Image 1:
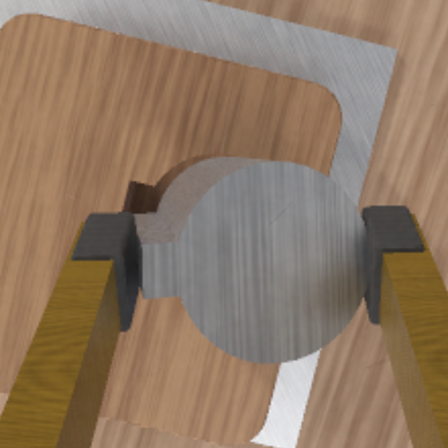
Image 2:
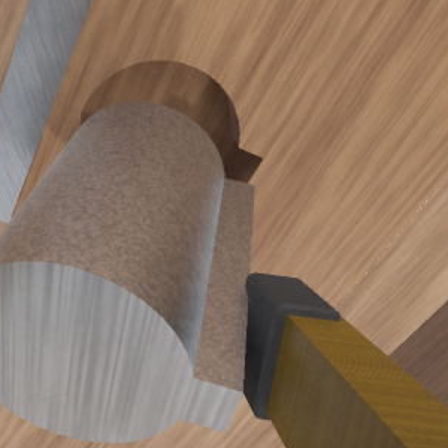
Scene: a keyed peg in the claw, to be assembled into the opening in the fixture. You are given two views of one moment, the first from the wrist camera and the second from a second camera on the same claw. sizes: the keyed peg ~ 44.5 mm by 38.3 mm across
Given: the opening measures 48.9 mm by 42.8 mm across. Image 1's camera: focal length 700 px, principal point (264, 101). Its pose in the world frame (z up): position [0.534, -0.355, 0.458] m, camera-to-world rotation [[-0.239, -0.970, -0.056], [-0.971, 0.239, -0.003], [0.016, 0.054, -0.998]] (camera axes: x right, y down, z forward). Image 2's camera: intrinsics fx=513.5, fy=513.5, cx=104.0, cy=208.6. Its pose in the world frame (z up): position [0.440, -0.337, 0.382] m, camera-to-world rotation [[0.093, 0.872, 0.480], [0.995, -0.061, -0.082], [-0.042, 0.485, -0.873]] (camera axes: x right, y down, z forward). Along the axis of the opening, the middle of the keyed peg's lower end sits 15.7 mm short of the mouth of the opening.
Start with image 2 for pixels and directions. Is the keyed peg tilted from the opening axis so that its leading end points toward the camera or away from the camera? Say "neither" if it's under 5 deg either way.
neither

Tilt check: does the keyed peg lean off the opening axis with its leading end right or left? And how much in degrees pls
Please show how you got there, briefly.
Leading end at (142, 177)
50 mm back along its center line: (78, 329)
If it were straight, that would be at (149, 318)
The difference has a component of 73.2 px left
At about 6.35 px/mm, that's 73.2 / 6.35 = 11.5 mm
Its rear end leans asin(11.5 / 50) = 13° that way, so its leading end points right
Final answer: right, 13 deg

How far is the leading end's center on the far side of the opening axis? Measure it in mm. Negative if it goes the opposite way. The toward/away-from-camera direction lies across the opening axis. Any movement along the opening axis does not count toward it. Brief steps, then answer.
Image 2: leading end at (142, 177), opening at (157, 142)
Image 1: leading end at (226, 227), opening at (215, 226)
Let g be the gap along the axis, d the offset away from image 2's camera, and s the offset to the right in image 2
s ≈ -4.4 mm
In image 2 it looks 7.7 mm out along the axis: 0.37 g + 0.93 d + 0.04 s = 7.7
In image 1 it looks -0.3 mm out along the axis: 0.23 g - 0.85 d + 0.47 s = -0.3
Solving: g = 15.8 mm, d = 2.2 mm
Final answer: 2.2

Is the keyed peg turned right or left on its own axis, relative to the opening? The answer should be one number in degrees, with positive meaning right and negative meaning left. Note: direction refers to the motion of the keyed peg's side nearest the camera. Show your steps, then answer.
Across its leading end, its midline runs from (54, 157) to (235, 199)
Matched to the opening, that would run from (59, 136) to (225, 219)
So it's rolled about 15° left
Final answer: -15
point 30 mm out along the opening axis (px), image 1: (209, 253)
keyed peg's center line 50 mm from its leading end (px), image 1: (268, 256)
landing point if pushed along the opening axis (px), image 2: (141, 152)
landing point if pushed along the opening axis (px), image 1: (228, 214)

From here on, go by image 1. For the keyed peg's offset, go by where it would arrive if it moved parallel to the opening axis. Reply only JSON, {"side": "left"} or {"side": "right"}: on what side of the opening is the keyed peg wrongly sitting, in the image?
{"side": "right"}

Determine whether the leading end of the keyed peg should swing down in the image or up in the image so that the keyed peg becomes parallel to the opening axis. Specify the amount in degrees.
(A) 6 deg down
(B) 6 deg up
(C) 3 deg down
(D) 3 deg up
B

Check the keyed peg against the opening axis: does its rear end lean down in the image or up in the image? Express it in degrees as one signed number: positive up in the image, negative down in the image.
6

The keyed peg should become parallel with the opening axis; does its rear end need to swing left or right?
left

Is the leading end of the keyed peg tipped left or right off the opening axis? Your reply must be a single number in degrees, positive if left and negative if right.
12
